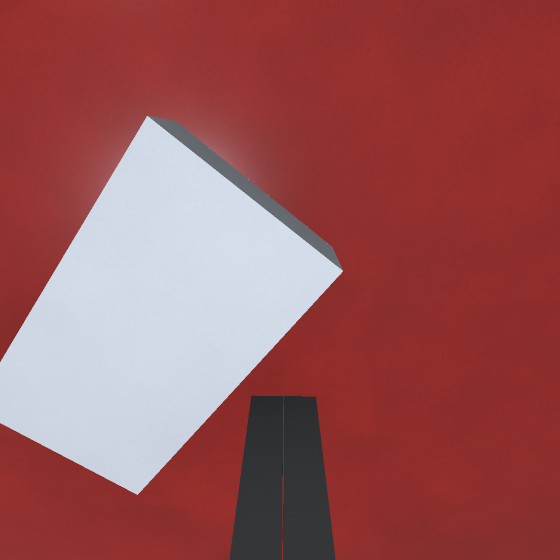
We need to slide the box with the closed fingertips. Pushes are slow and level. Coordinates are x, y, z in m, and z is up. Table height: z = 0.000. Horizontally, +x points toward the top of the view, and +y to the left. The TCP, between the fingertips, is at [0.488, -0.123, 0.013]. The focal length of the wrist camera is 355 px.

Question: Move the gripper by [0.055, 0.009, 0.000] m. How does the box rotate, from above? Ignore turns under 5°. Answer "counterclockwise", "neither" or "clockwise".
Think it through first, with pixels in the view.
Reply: The push goes from [283, 420] to [249, 257].
In the view, it goes mostly up.
The center of mass is at [155, 326]. Projected to the push's height, it's at [152, 329].
The push's line passes right of the center of mass.
Pushing up, right of the center of mass, turns it counterclockwise.
Answer: counterclockwise

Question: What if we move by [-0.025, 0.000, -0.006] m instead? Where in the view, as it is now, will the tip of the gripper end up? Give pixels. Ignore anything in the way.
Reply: [283, 463]

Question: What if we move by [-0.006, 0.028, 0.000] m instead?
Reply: [198, 435]
